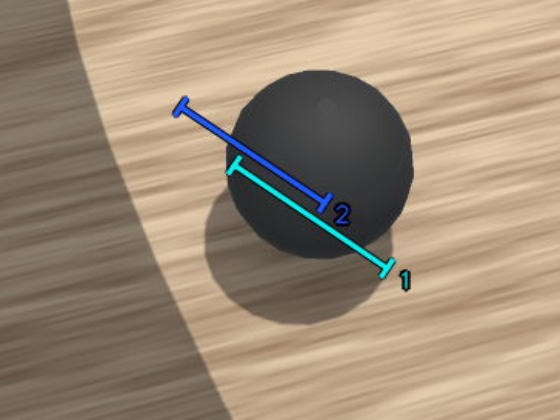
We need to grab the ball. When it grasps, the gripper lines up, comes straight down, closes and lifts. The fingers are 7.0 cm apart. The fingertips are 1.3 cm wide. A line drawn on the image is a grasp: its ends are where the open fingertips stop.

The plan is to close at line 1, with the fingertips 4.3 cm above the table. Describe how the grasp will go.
A finger hits the ball on the way in.
